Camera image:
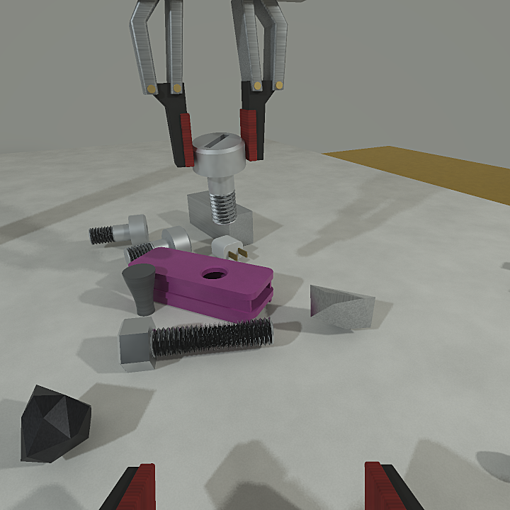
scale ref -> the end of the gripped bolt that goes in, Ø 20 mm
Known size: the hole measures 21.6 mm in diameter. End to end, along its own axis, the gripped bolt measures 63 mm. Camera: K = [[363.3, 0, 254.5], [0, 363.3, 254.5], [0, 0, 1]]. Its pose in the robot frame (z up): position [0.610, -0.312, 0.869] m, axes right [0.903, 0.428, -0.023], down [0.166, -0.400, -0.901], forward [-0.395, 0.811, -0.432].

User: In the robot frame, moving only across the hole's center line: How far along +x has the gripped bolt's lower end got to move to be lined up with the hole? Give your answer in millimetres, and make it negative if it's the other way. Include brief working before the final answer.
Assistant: Move right ≈ -11.5 mm, along [0.85, 0.53, 0.00]
Move farther from the camera ≈ -0.9 mm, along [-0.53, 0.85, 0.00]
x: -11.5 × 0.85 + -0.9 × -0.53 = -9.3 mm
Answer: -9.3
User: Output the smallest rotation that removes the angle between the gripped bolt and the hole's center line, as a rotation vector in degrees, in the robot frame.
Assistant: [-11, -4, 0]
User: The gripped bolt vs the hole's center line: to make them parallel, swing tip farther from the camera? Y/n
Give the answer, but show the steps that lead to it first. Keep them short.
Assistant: If it were straight, the gripped bolt would be seen about 70° from end-on
It's seen about 59° from end-on
Its tail end leans 70 - 59 = 11° closer to the camera, so its tip points farther from the camera
Answer: No
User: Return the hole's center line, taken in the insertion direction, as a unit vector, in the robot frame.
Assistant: [0.00, 0.00, -1.00]
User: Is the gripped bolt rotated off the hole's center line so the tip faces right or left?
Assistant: Right
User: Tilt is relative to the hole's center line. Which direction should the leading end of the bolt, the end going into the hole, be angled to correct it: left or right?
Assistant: left
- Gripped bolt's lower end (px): (224, 219)
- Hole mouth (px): (214, 272)
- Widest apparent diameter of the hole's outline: 26 px
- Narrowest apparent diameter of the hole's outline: 12 px
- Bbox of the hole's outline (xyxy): [201, 266, 227, 278]
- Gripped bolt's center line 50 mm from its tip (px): (218, 158)
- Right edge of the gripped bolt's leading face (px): (236, 218)
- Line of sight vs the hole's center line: 62°
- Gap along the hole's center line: 45.8 mm
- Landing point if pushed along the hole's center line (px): (227, 270)
